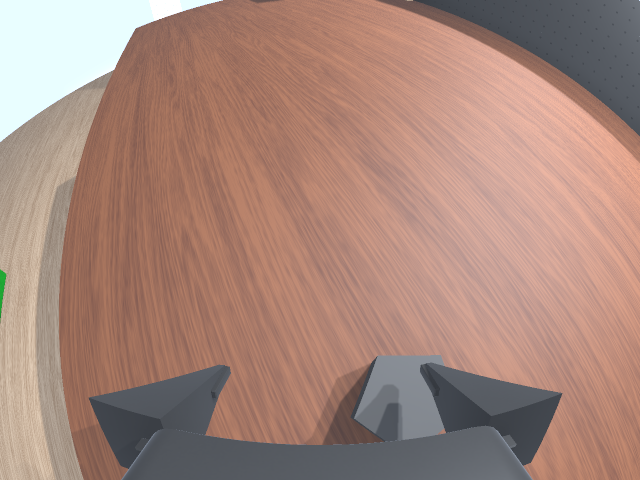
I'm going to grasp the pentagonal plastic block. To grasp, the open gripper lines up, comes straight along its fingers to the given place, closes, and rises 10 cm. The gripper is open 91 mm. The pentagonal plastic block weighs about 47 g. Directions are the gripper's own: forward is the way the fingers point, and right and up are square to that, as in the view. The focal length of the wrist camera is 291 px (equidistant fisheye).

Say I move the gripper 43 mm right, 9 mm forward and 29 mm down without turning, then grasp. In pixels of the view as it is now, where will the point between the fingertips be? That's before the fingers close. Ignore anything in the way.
(403, 403)

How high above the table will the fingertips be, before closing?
13 mm

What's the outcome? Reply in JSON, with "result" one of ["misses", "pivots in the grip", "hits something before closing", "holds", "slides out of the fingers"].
{"result": "holds"}
